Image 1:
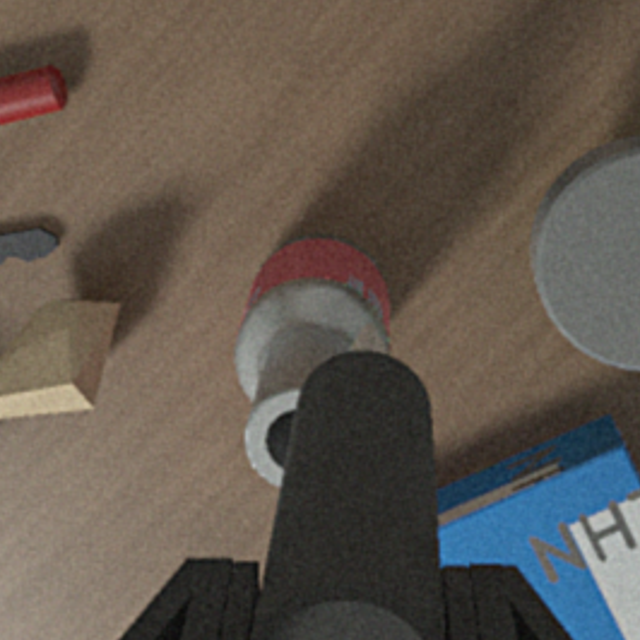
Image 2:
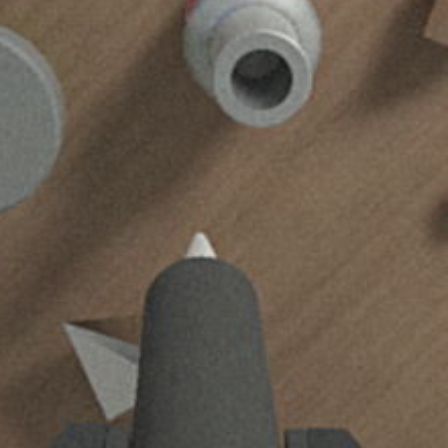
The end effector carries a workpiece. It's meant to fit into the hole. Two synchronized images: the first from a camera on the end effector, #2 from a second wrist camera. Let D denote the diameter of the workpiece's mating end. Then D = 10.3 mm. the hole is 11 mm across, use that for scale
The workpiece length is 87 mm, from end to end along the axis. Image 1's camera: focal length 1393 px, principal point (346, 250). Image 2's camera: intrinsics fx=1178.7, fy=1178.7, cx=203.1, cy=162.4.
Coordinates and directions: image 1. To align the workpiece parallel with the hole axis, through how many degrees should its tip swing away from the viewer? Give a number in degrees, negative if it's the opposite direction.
0
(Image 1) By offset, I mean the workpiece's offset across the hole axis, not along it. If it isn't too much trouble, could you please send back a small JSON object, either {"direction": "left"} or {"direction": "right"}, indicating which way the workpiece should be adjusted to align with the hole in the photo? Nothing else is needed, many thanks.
{"direction": "left"}
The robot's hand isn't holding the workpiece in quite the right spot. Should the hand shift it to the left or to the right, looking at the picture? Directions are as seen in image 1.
It should shift it to the left.
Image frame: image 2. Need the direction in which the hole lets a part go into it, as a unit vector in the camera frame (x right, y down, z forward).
[0.00, -0.26, 0.97]
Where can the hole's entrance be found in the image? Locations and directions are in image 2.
(261, 79)
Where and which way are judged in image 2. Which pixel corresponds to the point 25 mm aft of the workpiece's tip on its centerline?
(200, 294)
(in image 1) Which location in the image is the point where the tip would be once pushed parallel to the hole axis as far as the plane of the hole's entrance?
(370, 296)
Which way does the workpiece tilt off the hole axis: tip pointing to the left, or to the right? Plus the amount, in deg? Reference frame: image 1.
right, 1°
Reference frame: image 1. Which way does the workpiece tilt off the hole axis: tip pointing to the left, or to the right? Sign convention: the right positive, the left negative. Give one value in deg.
+1
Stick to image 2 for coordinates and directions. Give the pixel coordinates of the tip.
(199, 239)
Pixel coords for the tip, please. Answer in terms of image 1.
(369, 330)
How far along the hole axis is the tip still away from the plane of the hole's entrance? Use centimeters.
1.6 cm
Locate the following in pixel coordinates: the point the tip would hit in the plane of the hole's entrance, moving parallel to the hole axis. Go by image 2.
(199, 209)
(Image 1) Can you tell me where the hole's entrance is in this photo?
(300, 441)
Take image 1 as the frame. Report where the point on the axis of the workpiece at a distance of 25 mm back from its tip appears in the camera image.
(364, 395)
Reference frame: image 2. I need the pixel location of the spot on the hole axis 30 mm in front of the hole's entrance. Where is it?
(271, 118)
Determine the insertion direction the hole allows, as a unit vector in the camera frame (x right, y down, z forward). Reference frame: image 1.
[0.02, -0.26, 0.96]
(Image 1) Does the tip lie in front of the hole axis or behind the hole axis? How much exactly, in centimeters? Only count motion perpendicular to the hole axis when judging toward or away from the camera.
in front, 2.5 cm
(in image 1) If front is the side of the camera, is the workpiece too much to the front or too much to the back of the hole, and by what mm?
Too much to the front, 25 mm.
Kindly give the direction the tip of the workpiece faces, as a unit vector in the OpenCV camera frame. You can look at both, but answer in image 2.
[-0.01, -0.26, 0.97]
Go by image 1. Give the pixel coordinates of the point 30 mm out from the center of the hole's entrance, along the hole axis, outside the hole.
(287, 529)
